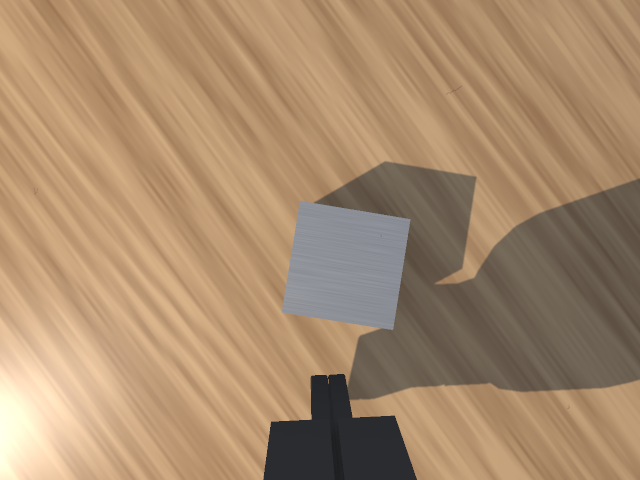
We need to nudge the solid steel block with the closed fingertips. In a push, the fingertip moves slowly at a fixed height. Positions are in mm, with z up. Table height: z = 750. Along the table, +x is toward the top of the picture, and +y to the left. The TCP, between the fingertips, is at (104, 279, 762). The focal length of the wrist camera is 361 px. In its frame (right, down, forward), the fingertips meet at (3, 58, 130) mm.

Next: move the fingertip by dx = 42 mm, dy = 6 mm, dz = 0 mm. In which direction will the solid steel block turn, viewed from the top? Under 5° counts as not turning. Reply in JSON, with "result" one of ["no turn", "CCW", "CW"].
{"result": "CW"}
